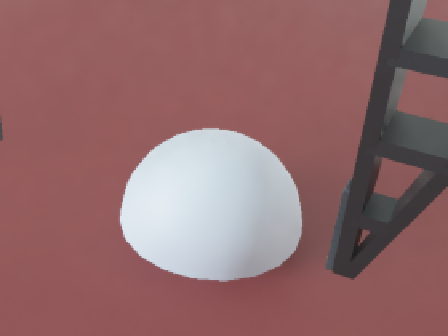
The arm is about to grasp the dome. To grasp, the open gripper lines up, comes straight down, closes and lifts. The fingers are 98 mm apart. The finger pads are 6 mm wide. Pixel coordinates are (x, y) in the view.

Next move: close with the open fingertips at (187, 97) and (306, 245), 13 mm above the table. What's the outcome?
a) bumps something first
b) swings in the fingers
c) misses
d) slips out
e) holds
d
